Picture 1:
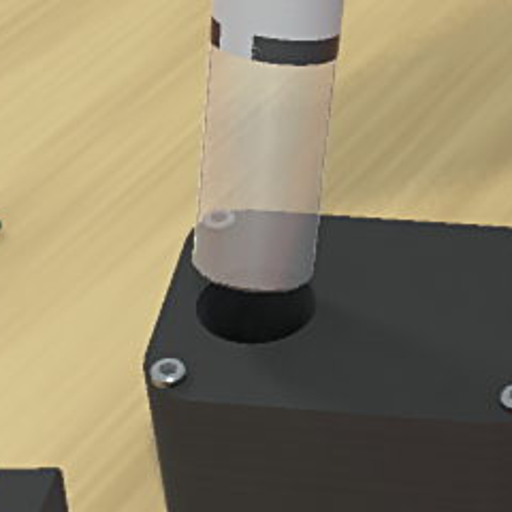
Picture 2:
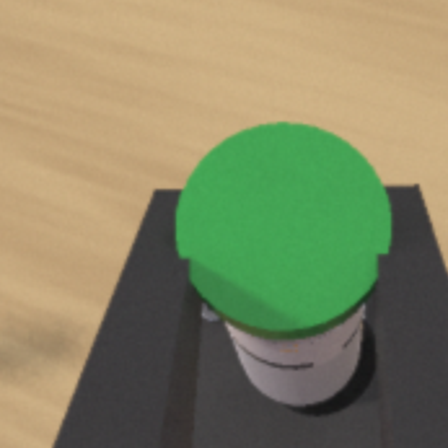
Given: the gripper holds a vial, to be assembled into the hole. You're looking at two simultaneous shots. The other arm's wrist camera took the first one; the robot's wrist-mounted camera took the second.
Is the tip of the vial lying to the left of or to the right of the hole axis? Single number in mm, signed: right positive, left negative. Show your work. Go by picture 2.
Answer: Tip at (299, 346), hole at (320, 358)
Gap along the axis ≈ 8.5 mm
Pushed straight in, it lands at (314, 359)
Its miss has a component of 5.9 px left
Scale that way ≈ 5.3 px/mm
Offset = 5.9 / 5.3 = 1.1 mm
Final answer: -1.1
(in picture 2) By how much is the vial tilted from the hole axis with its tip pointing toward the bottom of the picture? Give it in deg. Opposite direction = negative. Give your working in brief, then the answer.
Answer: Tip at (299, 346)
50 mm back along its center line: (291, 282)
If it were straight, that would be at (188, 246)
The difference has a component of 39.8 px toward the bottom of the picture
At about 6.73 px/mm, that's 39.8 / 6.73 = 5.9 mm
Its rear end leans asin(5.9 / 50) = 7° that way, so its tip points toward the top of the picture
Final answer: -7
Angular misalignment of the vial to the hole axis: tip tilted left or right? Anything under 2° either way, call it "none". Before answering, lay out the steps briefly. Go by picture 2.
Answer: Tip at (299, 346)
50 mm back along its center line: (291, 282)
If it were straight, that would be at (188, 246)
The difference has a component of 98.2 px right
At about 6.75 px/mm, that's 98.2 / 6.75 = 14.5 mm
Its rear end leans asin(14.5 / 50) = 17° that way, so its tip points left
Final answer: Left
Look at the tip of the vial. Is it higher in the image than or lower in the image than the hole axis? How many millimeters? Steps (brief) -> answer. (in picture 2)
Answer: Tip at (299, 346), hole at (320, 358)
Gap along the axis ≈ 8.5 mm
Pushed straight in, it lands at (314, 359)
Its miss has a component of 1.0 px toward the bottom of the picture
Scale that way ≈ 5.3 px/mm
Offset = 1.0 / 5.3 = 0.2 mm
Final answer: Lower, 0.2 mm
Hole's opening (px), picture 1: (256, 304)
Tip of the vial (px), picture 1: (252, 270)
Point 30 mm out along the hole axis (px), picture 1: (242, 163)
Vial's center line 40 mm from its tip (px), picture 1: (274, 42)
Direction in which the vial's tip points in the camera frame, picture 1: [-0.14, 0.86, 0.49]
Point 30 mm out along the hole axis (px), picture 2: (263, 307)
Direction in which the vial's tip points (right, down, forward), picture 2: [-0.01, 0.27, 0.96]
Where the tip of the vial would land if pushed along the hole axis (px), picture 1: (256, 308)
